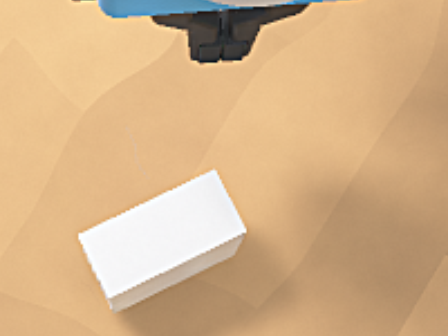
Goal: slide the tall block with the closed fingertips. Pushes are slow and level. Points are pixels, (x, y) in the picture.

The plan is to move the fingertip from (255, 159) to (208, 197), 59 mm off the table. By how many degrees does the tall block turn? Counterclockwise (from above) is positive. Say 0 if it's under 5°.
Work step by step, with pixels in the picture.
In the picture, it goes mostly left.
The center of mass is at (161, 245). Projected to the push's height, it's at (162, 235).
The push's line passes through the center of mass.
Pushing left, through the center of mass, slides it with almost no turn.
Answer: 0
